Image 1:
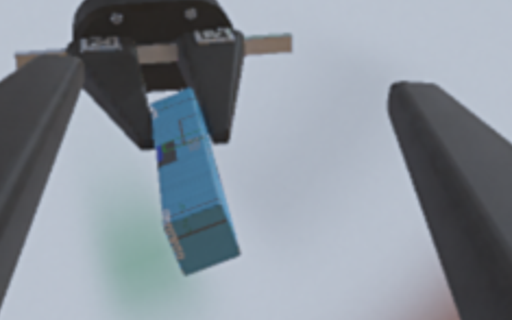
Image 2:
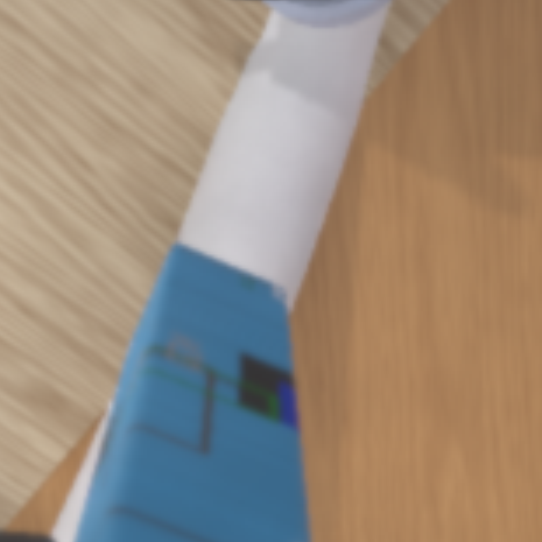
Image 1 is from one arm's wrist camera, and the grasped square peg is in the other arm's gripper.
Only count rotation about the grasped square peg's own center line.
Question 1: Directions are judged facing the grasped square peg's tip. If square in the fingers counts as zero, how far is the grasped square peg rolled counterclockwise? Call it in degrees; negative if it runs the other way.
18

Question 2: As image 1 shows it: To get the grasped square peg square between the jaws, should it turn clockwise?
yes

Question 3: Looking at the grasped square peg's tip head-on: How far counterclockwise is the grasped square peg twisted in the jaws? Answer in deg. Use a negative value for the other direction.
18
